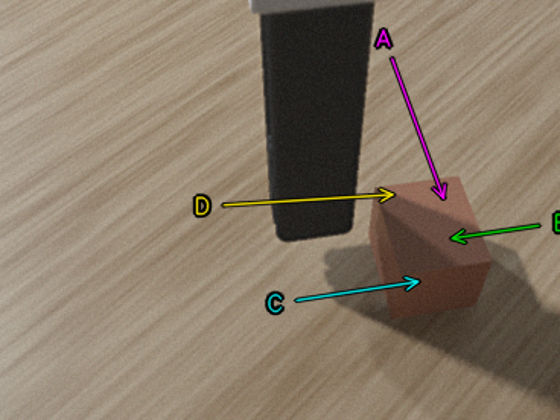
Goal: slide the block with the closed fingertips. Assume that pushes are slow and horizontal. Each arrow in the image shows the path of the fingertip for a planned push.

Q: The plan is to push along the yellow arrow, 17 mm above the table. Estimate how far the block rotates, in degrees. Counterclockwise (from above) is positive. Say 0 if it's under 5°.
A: -35
